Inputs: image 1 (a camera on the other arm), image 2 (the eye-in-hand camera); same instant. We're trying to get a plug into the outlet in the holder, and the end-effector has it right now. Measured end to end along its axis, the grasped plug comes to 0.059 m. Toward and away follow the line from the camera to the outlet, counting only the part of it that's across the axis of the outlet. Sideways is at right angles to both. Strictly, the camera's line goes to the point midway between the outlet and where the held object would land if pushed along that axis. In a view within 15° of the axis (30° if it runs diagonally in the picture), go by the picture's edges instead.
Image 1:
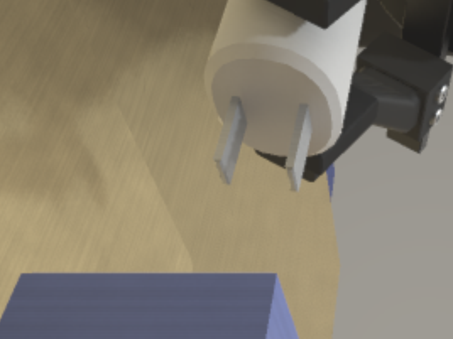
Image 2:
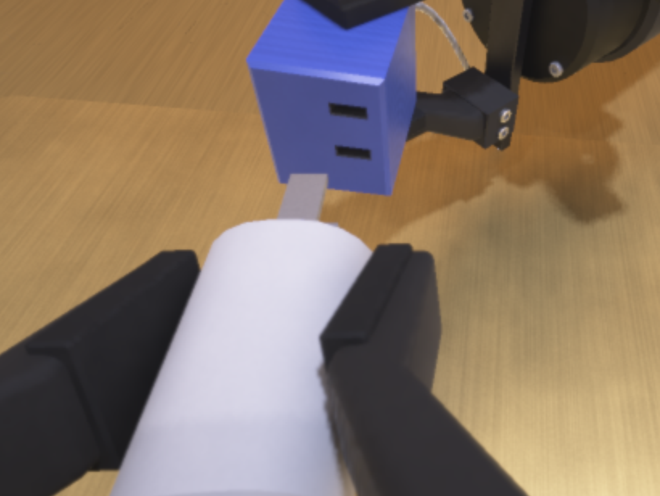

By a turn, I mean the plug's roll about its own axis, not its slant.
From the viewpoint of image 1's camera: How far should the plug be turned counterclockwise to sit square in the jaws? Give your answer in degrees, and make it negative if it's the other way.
-7
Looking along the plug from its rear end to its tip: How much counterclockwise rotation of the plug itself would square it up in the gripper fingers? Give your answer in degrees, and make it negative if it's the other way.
7
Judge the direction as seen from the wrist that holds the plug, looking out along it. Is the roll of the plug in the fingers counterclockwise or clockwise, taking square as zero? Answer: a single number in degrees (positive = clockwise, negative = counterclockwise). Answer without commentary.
7
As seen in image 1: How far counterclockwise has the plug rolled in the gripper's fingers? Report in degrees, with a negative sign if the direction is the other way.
7
